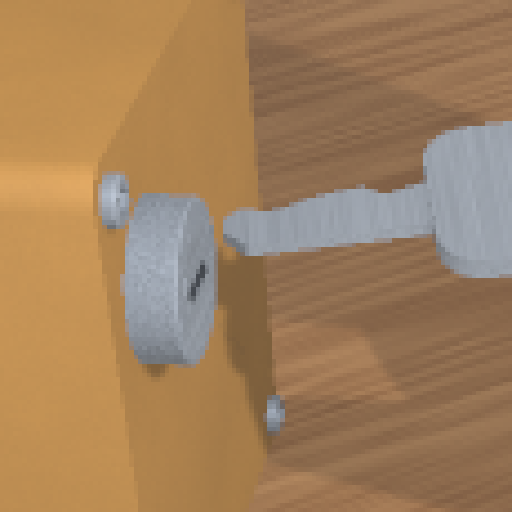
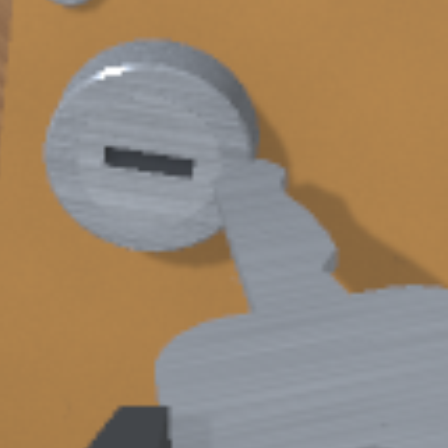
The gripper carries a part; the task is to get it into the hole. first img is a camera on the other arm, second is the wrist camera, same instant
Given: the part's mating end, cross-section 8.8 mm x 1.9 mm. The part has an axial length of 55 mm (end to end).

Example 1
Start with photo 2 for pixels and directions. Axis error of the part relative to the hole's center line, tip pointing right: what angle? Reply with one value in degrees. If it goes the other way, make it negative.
-14
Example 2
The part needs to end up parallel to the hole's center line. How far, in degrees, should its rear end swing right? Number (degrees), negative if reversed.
-14
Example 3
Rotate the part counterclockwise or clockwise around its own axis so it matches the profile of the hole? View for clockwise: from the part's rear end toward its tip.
clockwise
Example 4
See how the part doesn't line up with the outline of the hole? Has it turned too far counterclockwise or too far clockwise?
counterclockwise
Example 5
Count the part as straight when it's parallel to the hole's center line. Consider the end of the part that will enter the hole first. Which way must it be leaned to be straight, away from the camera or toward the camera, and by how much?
Toward the camera, 4°
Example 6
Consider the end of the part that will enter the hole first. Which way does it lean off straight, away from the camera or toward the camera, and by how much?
Away from the camera, 4°
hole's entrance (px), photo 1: (197,281)
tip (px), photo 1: (222,231)
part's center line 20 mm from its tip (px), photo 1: (370,213)
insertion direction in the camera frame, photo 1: [-0.98, -0.08, 0.16]
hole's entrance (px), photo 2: (148,162)
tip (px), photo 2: (251,169)
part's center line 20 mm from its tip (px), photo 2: (290,268)
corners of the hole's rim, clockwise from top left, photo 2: (105,145), (194,159), (191,179), (103,165)
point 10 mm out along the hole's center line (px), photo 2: (134,209)
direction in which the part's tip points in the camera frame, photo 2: [-0.25, -0.35, 0.90]
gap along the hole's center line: 1 mm
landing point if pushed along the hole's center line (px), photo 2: (252,163)
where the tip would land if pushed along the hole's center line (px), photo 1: (214,231)
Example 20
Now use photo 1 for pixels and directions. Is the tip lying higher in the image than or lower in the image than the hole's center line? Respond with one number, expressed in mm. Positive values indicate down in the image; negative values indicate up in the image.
-7
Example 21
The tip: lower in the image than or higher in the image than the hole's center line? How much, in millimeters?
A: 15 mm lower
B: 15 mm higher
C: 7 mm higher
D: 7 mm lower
C
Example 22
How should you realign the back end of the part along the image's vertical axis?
Tilt it down
